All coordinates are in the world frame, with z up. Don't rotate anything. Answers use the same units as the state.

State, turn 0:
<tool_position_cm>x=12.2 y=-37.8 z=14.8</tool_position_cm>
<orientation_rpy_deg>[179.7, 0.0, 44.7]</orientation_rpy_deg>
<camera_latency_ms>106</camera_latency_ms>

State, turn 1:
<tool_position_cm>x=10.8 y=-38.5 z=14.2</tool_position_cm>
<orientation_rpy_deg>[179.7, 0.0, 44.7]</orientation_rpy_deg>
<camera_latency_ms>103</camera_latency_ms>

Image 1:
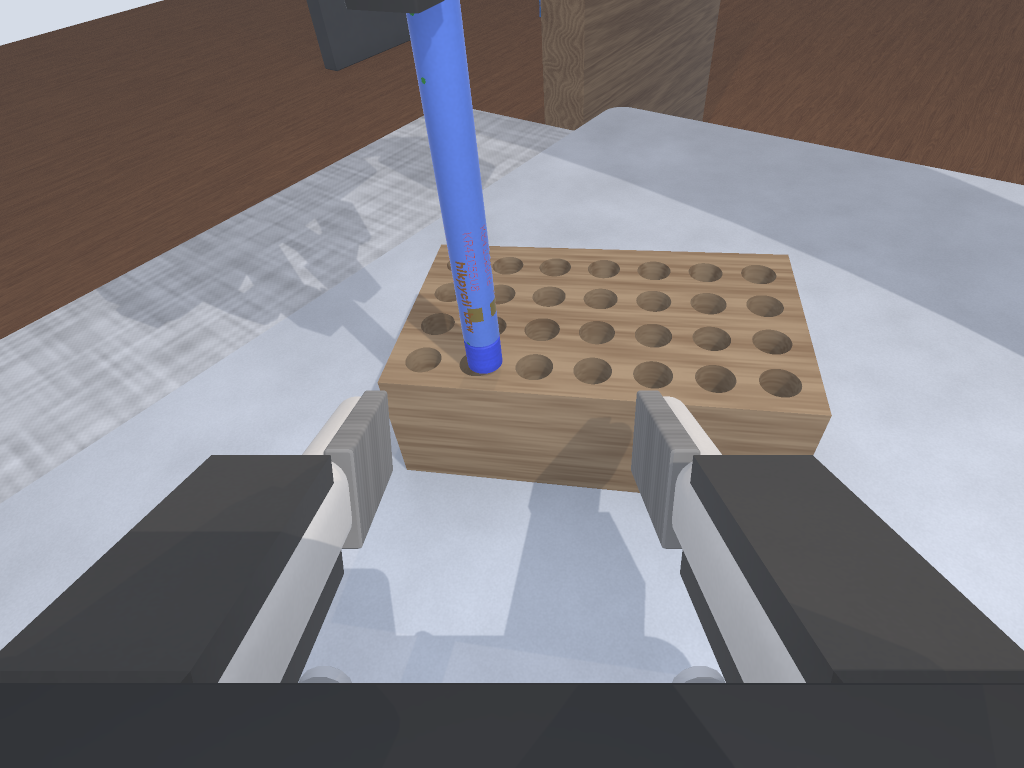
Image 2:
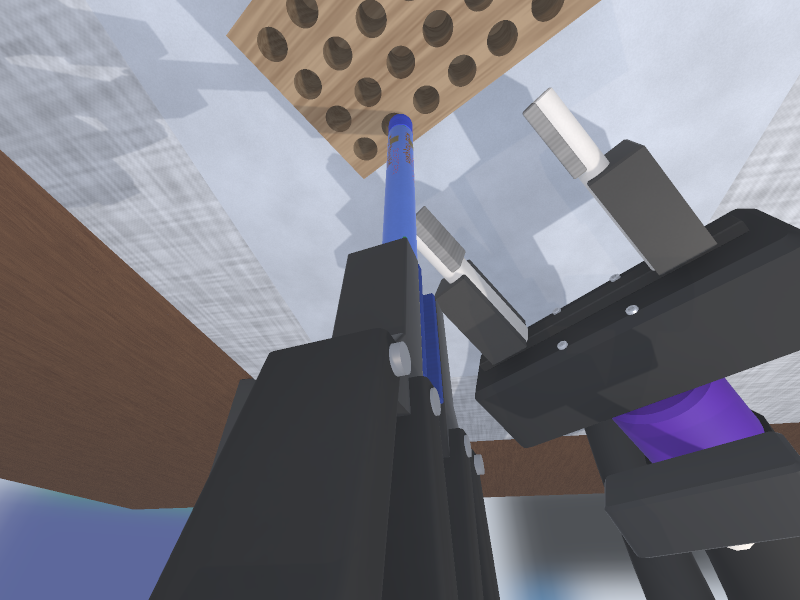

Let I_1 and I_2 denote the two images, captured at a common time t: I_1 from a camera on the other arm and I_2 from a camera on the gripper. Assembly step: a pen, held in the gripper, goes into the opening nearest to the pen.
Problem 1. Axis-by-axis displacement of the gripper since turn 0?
x=-1.4 y=-0.7 z=-0.6
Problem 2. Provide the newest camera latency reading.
103 ms
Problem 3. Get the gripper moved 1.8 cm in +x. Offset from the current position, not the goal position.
x=1.8 y=0.0 z=0.0
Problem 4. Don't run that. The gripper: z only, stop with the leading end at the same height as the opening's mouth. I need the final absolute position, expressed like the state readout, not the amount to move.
x=10.8 y=-38.5 z=14.1
